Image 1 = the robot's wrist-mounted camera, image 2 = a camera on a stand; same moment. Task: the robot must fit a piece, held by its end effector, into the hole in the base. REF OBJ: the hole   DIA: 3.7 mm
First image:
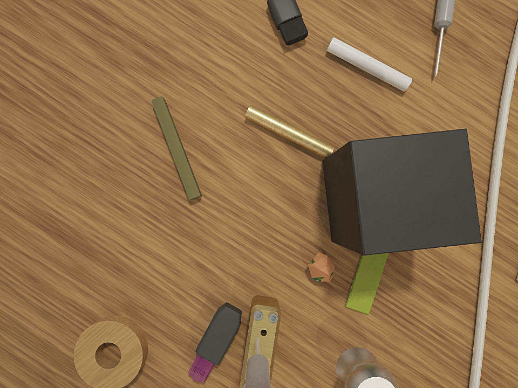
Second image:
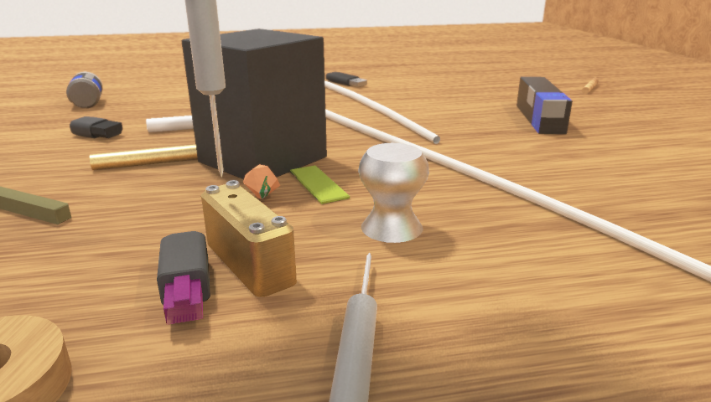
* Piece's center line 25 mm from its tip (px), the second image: (214, 114)
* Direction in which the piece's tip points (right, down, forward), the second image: [0.00, 0.90, 0.43]
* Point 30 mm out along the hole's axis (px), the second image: (224, 124)
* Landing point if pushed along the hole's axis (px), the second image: (224, 198)
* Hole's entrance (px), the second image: (232, 196)
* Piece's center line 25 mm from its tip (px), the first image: (257, 356)
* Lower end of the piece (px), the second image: (221, 176)
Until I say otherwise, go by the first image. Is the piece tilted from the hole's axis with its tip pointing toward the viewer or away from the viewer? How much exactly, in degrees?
0°
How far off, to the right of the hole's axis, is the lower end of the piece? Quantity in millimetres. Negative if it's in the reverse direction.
-3.6
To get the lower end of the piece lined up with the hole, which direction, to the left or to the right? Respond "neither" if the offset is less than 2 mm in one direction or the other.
Right
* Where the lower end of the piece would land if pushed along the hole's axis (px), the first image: (257, 332)
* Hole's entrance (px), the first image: (263, 332)
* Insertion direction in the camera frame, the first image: [0.00, 0.04, 1.00]
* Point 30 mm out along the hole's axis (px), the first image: (264, 353)
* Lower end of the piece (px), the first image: (257, 338)
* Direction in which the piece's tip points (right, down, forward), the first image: [0.00, 0.04, 1.00]
